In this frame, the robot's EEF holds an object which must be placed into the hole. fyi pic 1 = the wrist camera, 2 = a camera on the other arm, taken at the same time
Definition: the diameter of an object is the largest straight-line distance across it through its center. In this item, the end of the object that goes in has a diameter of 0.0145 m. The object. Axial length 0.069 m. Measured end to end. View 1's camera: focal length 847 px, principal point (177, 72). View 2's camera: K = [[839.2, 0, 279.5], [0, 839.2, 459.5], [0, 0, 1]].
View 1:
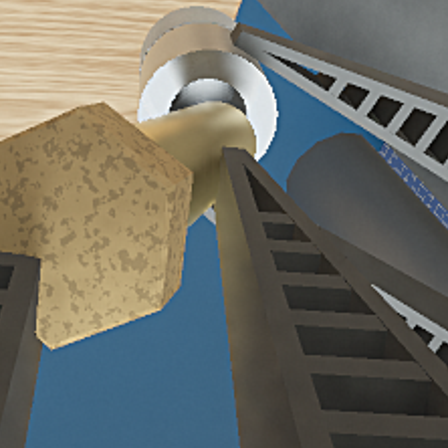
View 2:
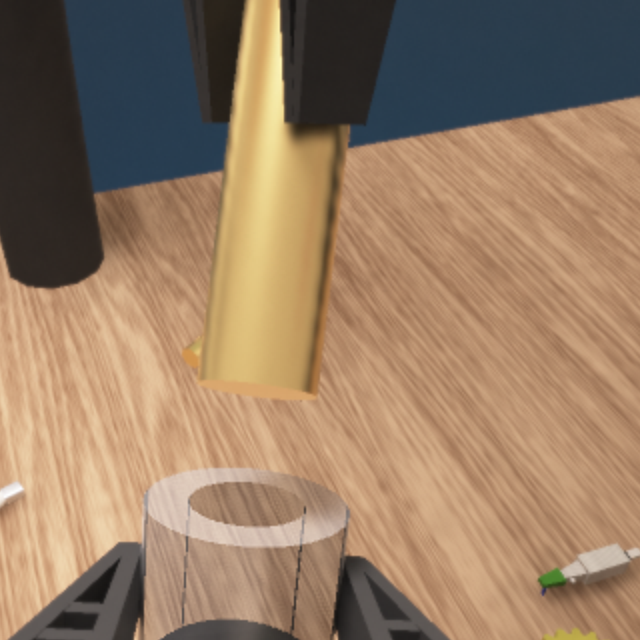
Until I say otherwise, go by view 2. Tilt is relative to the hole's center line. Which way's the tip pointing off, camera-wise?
Toward the camera.

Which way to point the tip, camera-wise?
Away from the camera.

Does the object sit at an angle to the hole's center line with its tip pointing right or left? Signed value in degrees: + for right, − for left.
-2
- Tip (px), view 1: (213, 144)
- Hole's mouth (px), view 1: (207, 117)
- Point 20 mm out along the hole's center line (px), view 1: (216, 156)
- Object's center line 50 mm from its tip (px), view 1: (126, 194)
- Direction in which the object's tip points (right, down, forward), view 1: [0.23, -0.03, 0.97]
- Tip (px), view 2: (256, 390)
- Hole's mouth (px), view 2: (247, 502)
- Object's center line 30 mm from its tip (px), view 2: (287, 143)
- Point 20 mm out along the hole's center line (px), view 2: (260, 344)
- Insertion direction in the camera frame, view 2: [-0.09, 0.94, 0.32]
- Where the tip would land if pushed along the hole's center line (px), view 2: (247, 503)
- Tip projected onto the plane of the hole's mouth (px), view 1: (208, 117)
